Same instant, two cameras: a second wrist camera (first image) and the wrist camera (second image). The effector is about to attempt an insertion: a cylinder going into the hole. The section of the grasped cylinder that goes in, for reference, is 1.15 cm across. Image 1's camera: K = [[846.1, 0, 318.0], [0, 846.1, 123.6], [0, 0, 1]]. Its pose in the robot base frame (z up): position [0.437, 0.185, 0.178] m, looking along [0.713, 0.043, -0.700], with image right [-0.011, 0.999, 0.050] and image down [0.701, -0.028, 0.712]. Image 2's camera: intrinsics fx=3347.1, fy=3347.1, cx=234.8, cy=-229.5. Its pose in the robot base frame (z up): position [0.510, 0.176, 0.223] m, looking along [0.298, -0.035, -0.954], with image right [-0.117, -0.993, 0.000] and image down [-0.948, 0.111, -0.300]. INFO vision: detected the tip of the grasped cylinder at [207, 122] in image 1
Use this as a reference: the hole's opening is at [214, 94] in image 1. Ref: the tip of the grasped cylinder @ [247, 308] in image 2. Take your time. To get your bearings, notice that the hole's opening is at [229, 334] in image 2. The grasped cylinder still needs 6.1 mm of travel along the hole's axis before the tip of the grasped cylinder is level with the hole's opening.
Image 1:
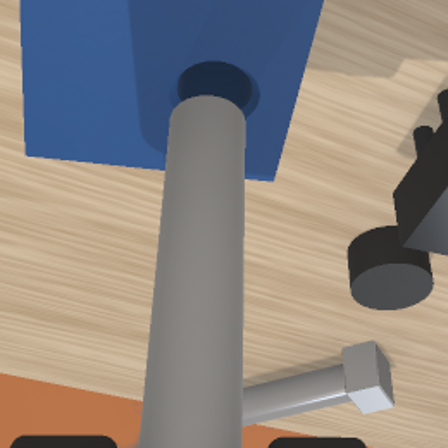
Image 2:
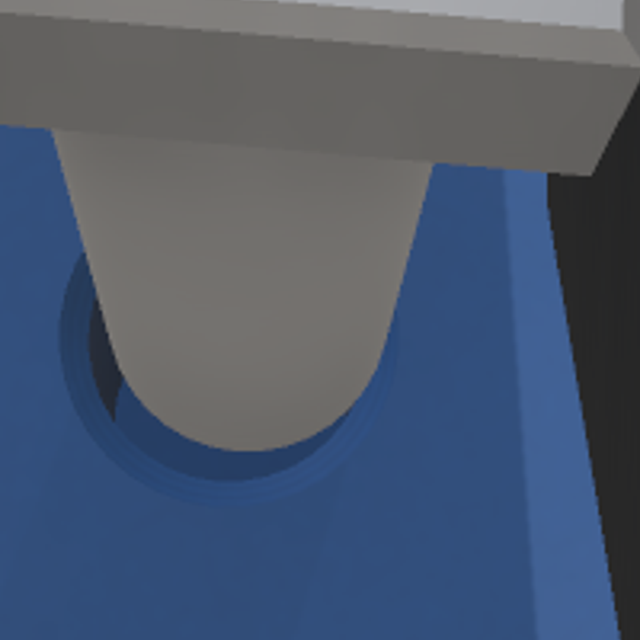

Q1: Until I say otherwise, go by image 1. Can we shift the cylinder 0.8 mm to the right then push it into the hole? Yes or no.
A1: Yes. It's already straight, so go ahead.
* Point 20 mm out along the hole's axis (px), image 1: [209, 190]
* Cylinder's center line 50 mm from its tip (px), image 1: [191, 438]
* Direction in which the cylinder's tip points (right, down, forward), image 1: [-0.05, -0.72, 0.70]
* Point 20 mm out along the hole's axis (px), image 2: [228, 259]
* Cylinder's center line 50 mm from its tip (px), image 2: [246, 21]
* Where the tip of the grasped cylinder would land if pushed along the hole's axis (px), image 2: [247, 329]
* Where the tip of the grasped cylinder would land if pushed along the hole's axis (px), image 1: [209, 95]
